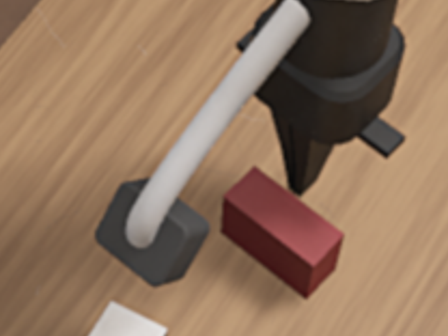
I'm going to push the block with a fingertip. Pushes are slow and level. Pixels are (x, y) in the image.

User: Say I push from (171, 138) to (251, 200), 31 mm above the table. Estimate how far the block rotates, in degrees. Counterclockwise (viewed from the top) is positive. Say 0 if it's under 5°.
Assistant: 0
